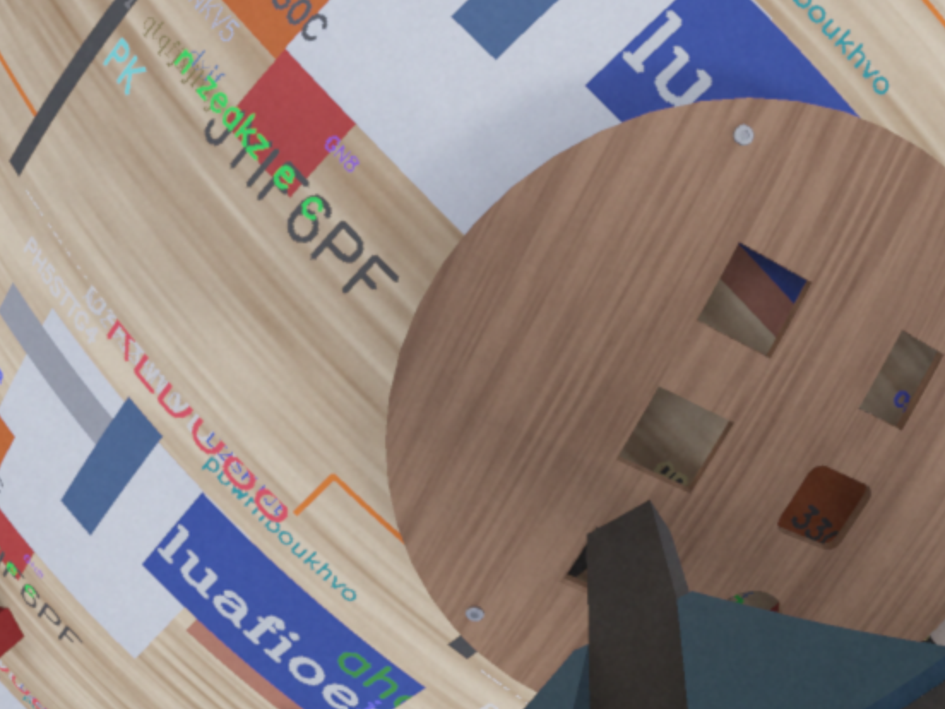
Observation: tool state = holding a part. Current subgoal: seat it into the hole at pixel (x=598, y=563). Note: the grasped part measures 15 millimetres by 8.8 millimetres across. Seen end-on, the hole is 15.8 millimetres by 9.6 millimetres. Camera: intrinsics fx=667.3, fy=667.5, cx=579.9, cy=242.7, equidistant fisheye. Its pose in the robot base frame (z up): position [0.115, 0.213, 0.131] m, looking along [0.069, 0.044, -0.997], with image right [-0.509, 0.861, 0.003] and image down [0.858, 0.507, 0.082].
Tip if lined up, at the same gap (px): (600, 582)

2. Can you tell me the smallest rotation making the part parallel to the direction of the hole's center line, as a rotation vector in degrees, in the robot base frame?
[-3, 4, 0]
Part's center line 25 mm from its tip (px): (638, 591)
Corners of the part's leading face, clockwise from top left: (586, 533), (649, 498), (670, 531), (607, 565)
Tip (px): (628, 532)

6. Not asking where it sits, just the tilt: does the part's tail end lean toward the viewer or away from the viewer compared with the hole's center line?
Toward

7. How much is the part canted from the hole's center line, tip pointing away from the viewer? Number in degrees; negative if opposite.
+4.7

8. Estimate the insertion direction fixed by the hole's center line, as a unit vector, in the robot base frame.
[0.00, 0.00, -1.00]

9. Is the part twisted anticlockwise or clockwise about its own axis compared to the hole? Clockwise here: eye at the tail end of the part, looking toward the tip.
Clockwise

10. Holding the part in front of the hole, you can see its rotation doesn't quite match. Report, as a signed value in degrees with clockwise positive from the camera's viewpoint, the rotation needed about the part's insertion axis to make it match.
-31.1 degrees
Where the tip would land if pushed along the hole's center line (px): (626, 514)
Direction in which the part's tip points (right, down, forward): [0.00, 0.00, 1.00]

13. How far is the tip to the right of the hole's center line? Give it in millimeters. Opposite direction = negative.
+7

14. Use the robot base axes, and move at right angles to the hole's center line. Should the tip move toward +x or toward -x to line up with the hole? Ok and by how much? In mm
14 mm +x
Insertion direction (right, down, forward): [0.00, -0.08, 1.00]
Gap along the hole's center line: 8 mm

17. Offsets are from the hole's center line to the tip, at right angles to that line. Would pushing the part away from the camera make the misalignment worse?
No

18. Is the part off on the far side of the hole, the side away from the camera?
No
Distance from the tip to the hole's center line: 14 mm
